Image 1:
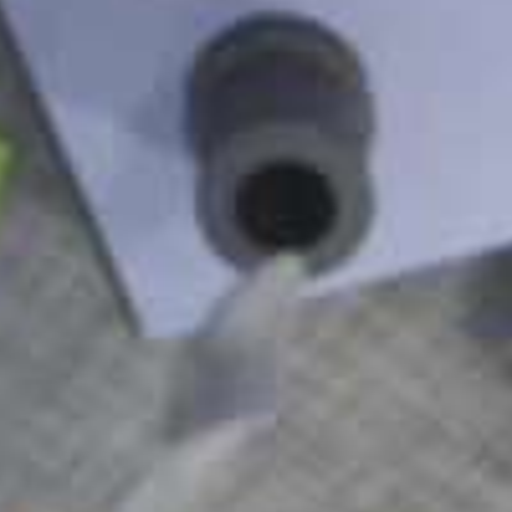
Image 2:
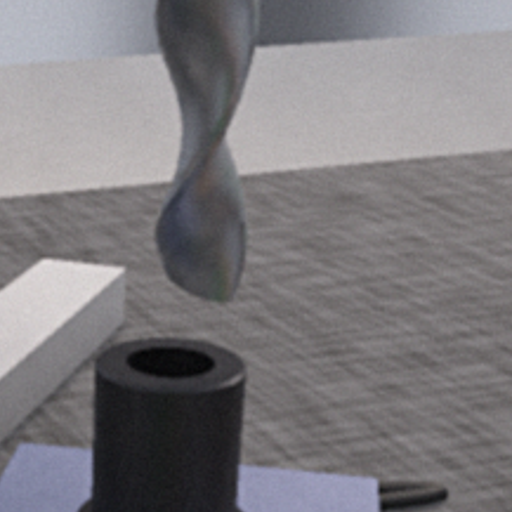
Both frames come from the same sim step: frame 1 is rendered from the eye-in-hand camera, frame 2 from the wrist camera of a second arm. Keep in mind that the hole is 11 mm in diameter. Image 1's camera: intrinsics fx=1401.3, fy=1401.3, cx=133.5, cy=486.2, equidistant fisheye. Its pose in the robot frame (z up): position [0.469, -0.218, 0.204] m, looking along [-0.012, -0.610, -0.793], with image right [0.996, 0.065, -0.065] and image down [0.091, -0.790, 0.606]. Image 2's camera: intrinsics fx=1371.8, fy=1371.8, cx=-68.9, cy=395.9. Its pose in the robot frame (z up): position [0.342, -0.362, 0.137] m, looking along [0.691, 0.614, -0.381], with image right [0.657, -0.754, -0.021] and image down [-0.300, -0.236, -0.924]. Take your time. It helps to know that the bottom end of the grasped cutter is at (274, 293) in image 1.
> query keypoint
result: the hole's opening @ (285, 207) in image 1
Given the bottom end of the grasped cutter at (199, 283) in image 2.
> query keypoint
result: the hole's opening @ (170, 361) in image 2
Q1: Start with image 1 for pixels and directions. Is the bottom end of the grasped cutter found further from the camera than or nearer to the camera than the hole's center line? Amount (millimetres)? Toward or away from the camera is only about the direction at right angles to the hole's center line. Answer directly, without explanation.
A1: Further, 3.7 mm
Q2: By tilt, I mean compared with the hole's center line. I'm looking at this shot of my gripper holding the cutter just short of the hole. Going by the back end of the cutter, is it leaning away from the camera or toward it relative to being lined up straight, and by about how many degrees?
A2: Away from the camera, 5°
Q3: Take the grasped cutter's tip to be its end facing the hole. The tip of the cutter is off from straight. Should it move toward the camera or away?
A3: away
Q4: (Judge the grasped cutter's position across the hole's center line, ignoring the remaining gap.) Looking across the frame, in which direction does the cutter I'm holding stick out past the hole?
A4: To the left.
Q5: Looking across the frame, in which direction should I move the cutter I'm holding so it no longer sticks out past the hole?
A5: To the right.
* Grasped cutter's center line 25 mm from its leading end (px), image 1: (196, 460)
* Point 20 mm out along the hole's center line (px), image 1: (291, 305)
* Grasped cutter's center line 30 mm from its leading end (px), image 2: (205, 44)
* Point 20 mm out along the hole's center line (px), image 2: (177, 202)
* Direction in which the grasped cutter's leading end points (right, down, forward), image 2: [0.10, 0.78, 0.62]
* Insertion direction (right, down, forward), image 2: [0.02, 0.92, 0.38]
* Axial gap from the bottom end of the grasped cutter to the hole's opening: 11.1 mm
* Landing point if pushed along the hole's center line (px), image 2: (194, 371)
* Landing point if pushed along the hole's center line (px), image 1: (272, 240)
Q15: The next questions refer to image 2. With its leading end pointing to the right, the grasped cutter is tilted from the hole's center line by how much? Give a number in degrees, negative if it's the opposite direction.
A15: 2
